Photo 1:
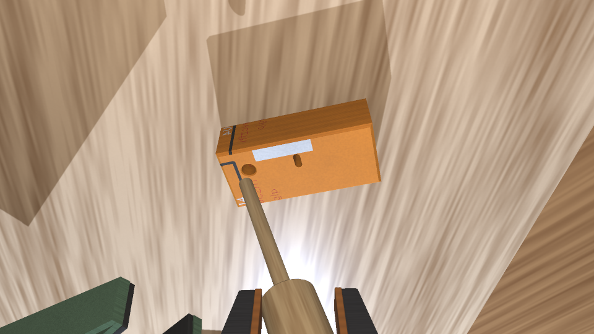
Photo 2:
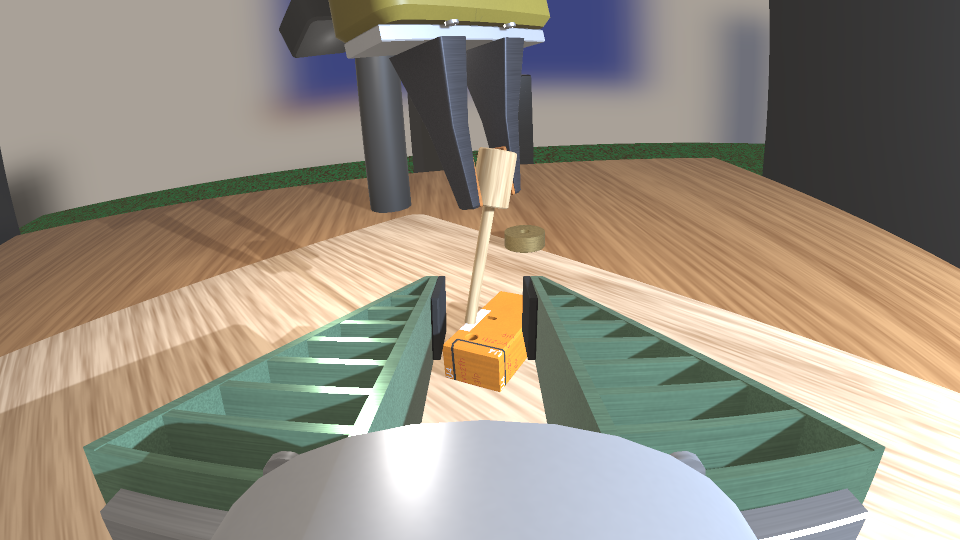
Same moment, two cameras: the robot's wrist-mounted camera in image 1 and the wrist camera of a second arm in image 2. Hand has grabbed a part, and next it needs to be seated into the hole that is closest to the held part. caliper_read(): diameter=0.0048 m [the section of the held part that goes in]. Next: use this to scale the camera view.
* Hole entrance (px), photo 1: [248, 170]
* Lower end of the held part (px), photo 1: [245, 183]
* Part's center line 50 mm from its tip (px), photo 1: [287, 299]
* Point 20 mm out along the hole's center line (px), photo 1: [244, 207]
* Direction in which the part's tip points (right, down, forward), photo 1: [-0.31, -0.60, 0.74]
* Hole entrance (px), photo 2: [471, 336]
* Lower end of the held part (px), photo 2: [469, 322]
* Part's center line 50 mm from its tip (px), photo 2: [489, 203]
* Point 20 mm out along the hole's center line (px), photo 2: [468, 294]
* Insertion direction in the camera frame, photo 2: [0.05, 0.91, 0.40]
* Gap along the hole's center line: 7 mm
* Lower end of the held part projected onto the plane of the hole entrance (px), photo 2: [471, 337]
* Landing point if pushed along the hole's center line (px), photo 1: [247, 170]
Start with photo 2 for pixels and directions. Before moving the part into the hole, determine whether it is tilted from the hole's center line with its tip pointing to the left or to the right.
Left
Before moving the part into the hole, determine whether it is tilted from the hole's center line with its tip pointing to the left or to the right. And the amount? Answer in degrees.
Left, 13 degrees
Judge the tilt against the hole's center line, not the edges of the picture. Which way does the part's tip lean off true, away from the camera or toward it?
Toward
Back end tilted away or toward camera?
away
